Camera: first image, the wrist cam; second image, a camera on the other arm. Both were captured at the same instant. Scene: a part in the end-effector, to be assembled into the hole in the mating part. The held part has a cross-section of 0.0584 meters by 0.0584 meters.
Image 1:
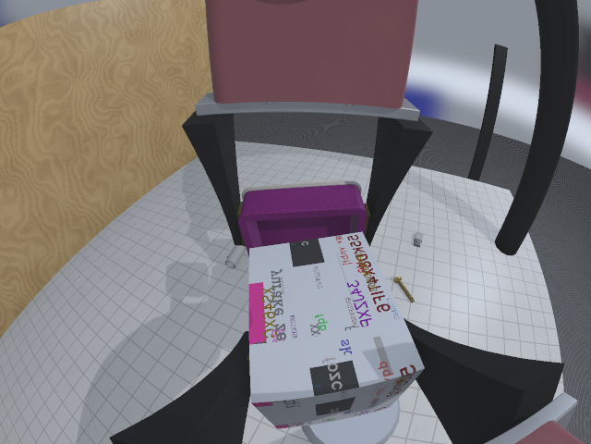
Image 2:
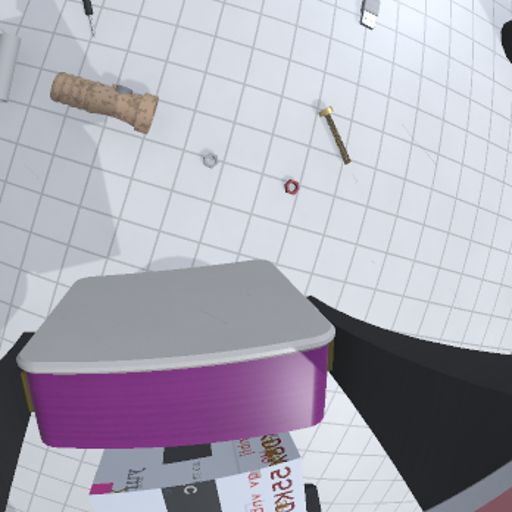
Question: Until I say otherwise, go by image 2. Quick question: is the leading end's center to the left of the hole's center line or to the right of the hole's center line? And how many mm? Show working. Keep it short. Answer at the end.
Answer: Leading end at [191, 431], hole at [180, 375]
Gap along the axis ≈ 20.9 mm
Pushed straight in, it lands at [188, 380]
Its miss has a component of 7.4 px to the right
Scale that way ≈ 3.21 px/mm
Offset = 7.4 / 3.21 = 2.3 mm
So: 2.3 mm right
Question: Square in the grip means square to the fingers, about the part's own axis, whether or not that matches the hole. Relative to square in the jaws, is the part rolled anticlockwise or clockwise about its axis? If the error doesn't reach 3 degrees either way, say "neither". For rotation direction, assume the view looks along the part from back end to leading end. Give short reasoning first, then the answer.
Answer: Across its leading end, its midline runs from [105, 444] to [278, 410]
Square in the fingers, that would run from [105, 444] to [278, 410]
So it's rolled about 0°
So: neither
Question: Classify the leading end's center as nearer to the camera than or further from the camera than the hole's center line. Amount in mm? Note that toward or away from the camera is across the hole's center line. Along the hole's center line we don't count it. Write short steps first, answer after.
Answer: Image 2: leading end at [191, 431], hole at [180, 375]
Image 1: leading end at [309, 278], hole at [305, 255]
Let g be the gap along the axis, d the offset away from image 2's camera, and s the offset to the right in image 2
s ≈ 2.3 mm
In image 2 it looks 20.0 mm out along the axis: 0.87 g - 0.49 d = 20.0
In image 1 it looks 13.6 mm out along the axis: 0.77 g + 0.64 d - 0.01 s = 13.6
Solving: g = 20.8 mm, d = -3.8 mm
So: 3.8 mm nearer
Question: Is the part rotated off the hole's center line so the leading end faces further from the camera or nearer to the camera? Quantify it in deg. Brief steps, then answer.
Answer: Leading end at [191, 431]
30 mm back along its center line: [206, 495]
If it were straight, that would be at [195, 491]
The difference has a component of 6.2 px nearer to the camera
At about 1.82 px/mm, that's 6.2 / 1.82 = 3.4 mm
Its back end leans asin(3.4 / 30) = 7° that way, so its leading end points further from the camera
So: 7 degrees further
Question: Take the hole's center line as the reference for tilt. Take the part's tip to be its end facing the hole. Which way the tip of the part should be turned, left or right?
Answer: It should be turned to the right.
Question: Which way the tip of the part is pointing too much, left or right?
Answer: It points too much to the left.
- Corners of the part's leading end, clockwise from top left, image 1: [249, 248], [362, 231], [354, 299], [267, 313]
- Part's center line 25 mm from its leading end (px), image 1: [317, 313]
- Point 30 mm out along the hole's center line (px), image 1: [306, 295]
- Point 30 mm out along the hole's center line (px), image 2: [185, 445]
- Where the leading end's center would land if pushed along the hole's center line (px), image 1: [308, 251]
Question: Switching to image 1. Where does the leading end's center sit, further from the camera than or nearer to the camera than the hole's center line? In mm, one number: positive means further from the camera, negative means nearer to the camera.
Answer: -3.7
